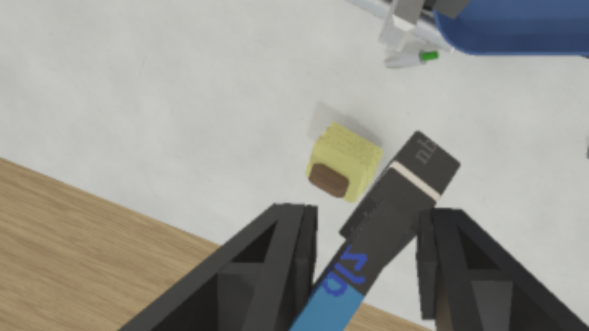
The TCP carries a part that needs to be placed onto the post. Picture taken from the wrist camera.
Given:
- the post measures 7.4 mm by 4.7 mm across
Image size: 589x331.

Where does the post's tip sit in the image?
(394, 37)

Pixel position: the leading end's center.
(423, 164)

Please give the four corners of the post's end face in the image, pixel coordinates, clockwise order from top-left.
(394, 25), (406, 31), (395, 49), (383, 43)

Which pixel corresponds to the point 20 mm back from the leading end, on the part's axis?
(370, 242)

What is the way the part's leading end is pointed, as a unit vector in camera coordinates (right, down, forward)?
[0.43, -0.59, 0.68]

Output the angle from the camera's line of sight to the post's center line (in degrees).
40°

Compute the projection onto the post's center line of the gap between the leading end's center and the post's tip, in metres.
0.0247 m

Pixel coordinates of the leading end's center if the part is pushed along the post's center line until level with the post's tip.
(449, 71)

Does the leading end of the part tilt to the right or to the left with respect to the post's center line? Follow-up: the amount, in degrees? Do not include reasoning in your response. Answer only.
Right, 14°

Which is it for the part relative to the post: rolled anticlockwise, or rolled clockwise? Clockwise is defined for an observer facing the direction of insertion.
Clockwise

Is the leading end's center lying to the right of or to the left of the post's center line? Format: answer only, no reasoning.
Right

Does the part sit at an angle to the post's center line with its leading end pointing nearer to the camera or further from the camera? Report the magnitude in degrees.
Further, 1°

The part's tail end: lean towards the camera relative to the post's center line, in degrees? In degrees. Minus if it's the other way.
1

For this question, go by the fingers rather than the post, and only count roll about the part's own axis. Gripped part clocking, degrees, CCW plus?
-26°

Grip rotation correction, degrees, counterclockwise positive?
+26°

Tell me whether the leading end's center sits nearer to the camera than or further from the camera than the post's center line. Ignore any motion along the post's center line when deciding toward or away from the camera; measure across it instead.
Further

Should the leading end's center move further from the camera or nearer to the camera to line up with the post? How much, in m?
Nearer, 0.0039 m
